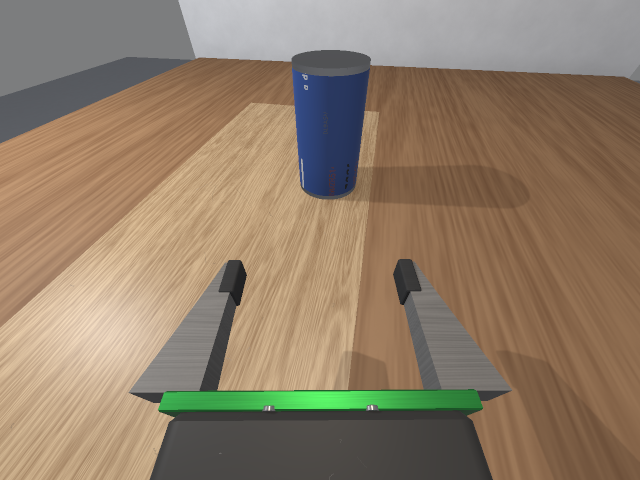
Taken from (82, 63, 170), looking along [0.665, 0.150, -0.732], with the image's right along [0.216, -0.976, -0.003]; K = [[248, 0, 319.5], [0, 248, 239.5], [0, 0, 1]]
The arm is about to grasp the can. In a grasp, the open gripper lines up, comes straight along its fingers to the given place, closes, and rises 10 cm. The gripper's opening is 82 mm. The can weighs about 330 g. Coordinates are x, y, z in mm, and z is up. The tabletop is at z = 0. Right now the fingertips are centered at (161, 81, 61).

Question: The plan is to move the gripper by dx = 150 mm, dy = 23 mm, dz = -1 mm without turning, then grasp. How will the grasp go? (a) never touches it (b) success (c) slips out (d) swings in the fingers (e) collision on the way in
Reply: c

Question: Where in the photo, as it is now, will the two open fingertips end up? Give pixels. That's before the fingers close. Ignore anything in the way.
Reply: (287, 141) and (372, 141)

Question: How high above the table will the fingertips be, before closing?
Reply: 60 mm

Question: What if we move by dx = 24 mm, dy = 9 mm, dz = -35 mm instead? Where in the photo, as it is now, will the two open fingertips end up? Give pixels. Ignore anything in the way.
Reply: (258, 268) and (372, 268)

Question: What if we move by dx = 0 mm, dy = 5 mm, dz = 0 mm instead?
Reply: (236, 266) and (385, 265)

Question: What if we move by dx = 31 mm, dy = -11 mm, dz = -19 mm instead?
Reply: (285, 250) and (405, 249)

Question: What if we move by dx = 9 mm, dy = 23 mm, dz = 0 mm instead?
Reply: (214, 249) and (355, 248)
